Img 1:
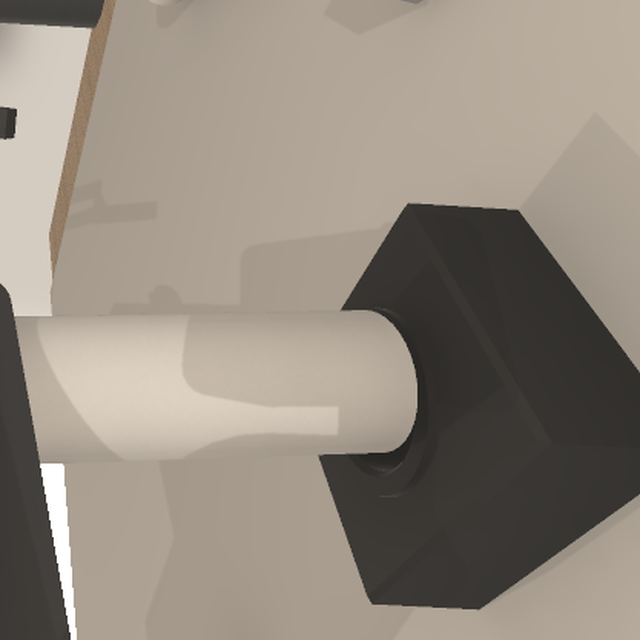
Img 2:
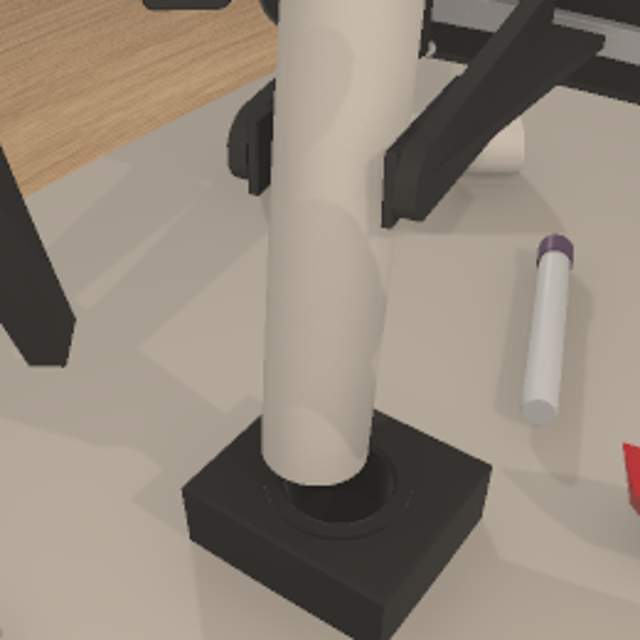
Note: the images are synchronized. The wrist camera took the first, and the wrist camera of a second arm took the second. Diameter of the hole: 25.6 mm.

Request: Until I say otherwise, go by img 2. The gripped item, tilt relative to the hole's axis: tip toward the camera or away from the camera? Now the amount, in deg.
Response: toward, 4.2°

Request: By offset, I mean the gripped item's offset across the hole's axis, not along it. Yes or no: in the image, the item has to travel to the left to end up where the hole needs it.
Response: No

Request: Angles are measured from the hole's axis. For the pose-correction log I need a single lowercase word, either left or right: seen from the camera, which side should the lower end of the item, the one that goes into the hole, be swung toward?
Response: right

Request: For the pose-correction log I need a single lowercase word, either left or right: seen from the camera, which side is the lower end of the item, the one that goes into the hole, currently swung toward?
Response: left

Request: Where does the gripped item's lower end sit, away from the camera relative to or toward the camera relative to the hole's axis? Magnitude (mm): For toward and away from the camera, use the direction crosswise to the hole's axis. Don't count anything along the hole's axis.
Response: away, 5.8 mm
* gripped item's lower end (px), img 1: (370, 380)
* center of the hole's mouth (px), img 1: (369, 399)
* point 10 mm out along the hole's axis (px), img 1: (317, 396)
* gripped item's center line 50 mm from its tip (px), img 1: (97, 387)
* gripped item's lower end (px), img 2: (314, 448)
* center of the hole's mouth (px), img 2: (338, 478)
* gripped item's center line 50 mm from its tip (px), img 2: (329, 266)
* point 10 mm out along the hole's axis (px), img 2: (339, 449)
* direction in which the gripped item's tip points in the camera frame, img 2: [-0.08, 0.80, 0.60]
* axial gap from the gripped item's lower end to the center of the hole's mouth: 4.0 mm
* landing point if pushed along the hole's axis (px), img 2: (314, 459)
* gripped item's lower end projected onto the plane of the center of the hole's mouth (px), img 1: (392, 381)

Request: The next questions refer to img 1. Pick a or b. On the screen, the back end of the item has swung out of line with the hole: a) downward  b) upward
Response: a

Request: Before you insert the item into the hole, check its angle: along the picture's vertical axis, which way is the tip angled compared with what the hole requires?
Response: Up
